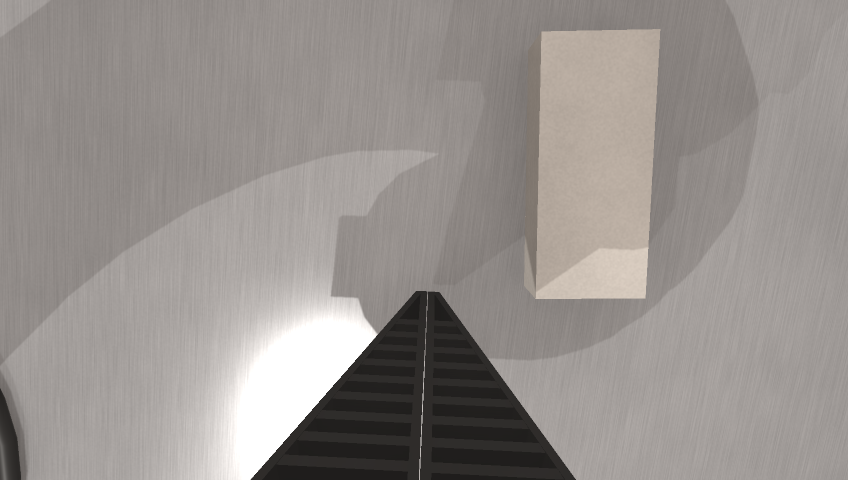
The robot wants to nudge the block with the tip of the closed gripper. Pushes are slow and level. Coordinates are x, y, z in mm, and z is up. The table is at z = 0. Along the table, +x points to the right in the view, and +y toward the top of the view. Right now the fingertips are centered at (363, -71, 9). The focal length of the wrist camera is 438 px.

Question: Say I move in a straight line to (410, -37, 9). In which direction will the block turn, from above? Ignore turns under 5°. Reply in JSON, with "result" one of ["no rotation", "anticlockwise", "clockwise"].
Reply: {"result": "anticlockwise"}

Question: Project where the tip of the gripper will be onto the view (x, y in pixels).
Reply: (601, 188)
